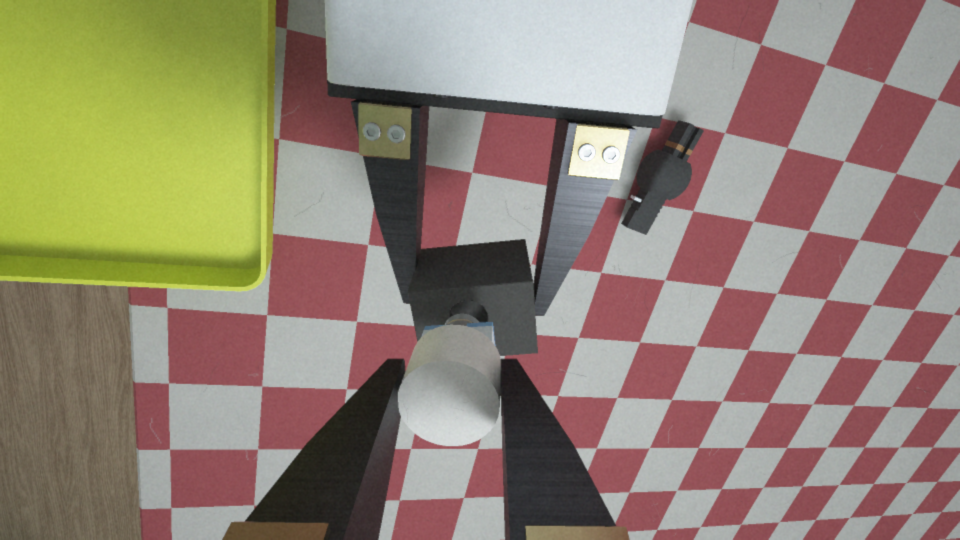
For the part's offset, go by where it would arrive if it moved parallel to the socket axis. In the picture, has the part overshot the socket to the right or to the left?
It has overshot to the left.
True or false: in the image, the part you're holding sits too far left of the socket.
True
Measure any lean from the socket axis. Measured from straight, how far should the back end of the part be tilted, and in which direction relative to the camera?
4.0°, away from the camera
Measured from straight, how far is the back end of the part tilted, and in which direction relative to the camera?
4.0°, toward the camera
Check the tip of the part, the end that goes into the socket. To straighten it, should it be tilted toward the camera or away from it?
Toward the camera
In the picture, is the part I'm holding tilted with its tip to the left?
No
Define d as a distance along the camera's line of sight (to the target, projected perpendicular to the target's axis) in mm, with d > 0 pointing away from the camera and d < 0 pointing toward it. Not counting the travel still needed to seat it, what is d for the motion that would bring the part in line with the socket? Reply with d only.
-1.5
